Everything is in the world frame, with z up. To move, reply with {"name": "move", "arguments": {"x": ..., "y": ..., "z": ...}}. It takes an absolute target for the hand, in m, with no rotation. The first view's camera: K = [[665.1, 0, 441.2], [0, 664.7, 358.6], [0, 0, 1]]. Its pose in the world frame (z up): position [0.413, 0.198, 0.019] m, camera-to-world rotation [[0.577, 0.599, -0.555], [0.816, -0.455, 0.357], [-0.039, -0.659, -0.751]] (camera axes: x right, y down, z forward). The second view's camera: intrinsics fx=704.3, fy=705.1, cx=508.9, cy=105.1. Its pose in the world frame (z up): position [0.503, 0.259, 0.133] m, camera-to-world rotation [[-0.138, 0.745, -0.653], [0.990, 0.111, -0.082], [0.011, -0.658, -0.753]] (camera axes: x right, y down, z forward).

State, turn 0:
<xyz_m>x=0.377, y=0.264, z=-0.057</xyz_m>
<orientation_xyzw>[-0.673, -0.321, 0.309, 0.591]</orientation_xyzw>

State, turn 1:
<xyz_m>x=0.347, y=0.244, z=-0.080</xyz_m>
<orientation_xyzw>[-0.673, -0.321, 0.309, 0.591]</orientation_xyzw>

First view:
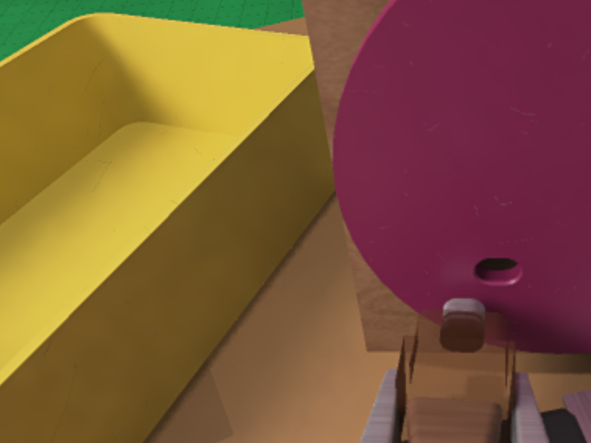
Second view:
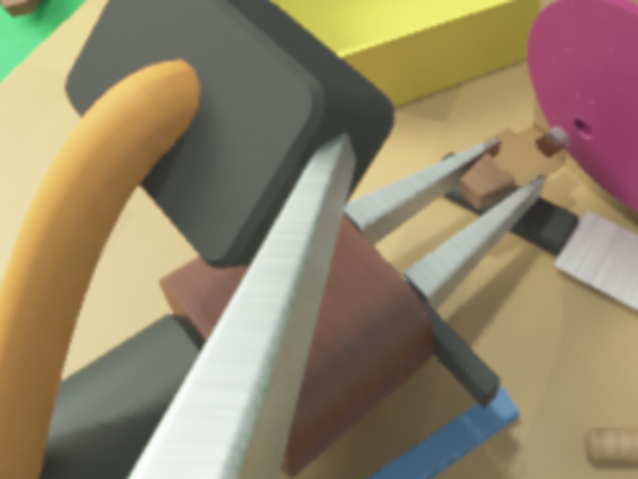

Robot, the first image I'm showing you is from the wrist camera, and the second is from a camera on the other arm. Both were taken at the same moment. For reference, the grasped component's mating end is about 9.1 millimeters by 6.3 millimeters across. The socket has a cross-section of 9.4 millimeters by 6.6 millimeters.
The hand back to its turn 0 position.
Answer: {"name": "move", "arguments": {"x": 0.377, "y": 0.264, "z": -0.057}}

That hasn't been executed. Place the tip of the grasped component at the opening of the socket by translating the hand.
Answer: {"name": "move", "arguments": {"x": 0.349, "y": 0.252, "z": -0.072}}

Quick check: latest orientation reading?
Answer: [-0.673, -0.321, 0.309, 0.591]
